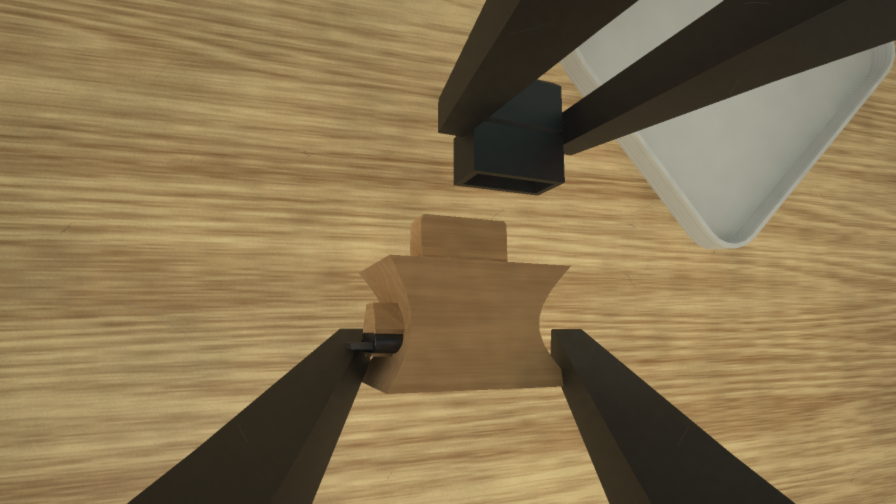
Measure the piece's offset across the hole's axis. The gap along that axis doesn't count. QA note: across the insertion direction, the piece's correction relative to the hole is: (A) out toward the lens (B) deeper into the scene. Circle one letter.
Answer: B
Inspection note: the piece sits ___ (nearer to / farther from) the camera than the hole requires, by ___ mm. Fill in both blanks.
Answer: Nearer to, 6 mm
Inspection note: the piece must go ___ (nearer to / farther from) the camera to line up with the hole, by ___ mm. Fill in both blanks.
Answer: Farther from, 6 mm
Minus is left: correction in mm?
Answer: 13 mm
